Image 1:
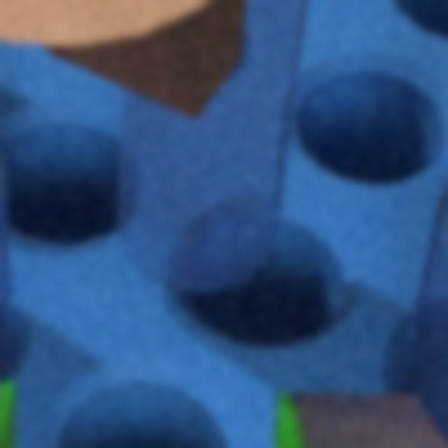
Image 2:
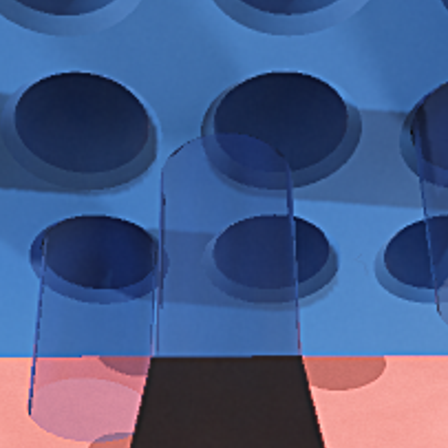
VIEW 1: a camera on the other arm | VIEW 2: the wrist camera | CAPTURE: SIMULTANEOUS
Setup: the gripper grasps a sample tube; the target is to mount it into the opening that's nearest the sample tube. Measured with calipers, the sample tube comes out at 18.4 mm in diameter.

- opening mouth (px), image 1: (265, 270)
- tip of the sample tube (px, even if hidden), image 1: (198, 232)
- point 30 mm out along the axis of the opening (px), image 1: (286, 103)
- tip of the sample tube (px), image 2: (225, 176)
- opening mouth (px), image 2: (280, 133)
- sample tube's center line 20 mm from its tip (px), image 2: (227, 290)
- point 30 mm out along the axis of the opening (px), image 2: (289, 305)
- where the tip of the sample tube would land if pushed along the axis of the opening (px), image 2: (225, 149)
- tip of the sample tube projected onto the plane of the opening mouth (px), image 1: (195, 259)
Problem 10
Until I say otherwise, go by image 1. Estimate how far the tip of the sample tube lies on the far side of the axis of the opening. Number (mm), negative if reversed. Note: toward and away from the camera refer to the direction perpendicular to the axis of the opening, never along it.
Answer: 0.5
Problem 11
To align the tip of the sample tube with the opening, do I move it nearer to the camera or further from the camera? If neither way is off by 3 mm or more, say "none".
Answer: none
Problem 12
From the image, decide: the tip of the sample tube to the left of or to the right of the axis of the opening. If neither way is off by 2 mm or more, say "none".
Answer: left
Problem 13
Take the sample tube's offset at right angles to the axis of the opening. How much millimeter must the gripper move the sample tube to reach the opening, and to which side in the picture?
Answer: 8.3 mm to the right
